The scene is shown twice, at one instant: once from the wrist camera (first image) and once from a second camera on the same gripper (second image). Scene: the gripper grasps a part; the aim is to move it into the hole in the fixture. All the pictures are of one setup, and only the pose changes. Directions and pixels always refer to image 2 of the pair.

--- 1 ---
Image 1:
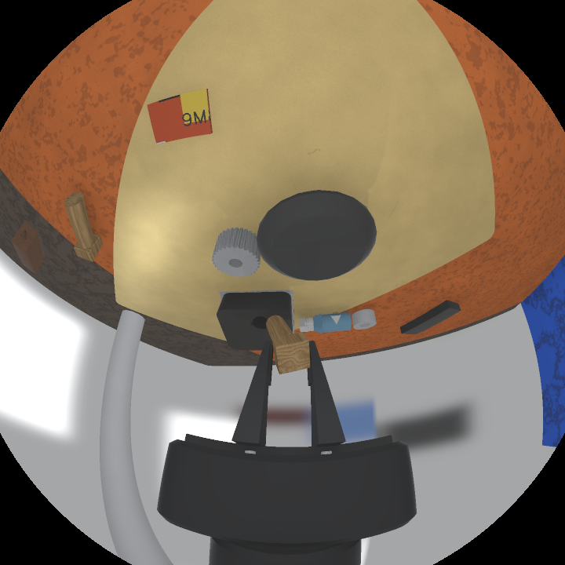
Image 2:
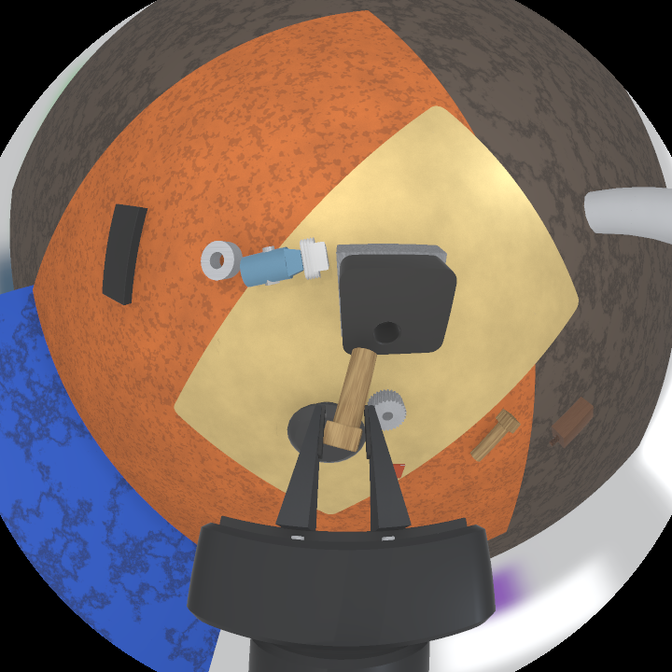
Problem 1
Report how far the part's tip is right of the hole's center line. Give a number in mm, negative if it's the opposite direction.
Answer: -17
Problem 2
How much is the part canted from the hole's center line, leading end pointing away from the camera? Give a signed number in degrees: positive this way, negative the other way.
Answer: -25
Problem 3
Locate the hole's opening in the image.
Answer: (386, 333)
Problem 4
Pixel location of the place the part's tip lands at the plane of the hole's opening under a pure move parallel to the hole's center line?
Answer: (363, 344)
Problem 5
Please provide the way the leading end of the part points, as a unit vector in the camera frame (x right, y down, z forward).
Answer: [0.26, -0.88, 0.39]

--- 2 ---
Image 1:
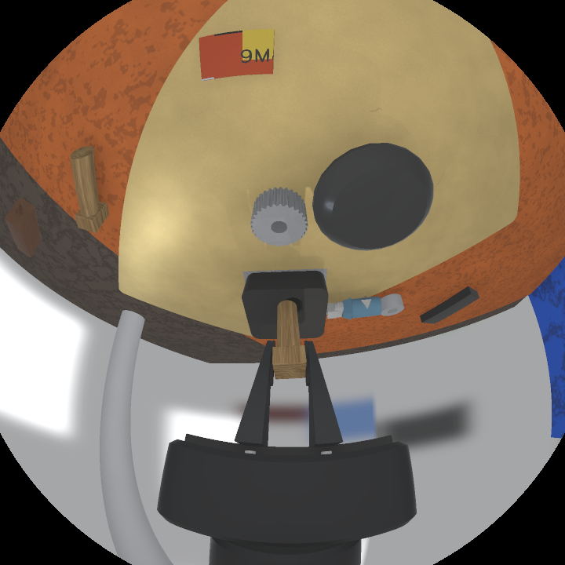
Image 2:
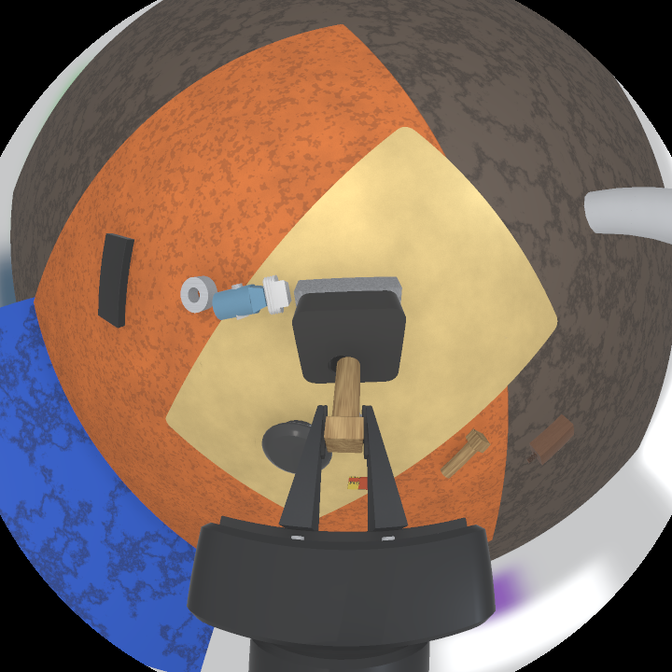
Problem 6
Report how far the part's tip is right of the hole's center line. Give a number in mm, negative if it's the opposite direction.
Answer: 5
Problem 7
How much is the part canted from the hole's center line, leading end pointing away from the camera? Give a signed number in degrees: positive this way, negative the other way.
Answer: -3
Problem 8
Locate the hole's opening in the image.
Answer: (341, 365)
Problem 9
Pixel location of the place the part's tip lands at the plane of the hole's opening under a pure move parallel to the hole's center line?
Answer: (348, 364)
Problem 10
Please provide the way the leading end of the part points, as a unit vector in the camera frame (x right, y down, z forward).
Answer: [0.07, -0.64, 0.77]
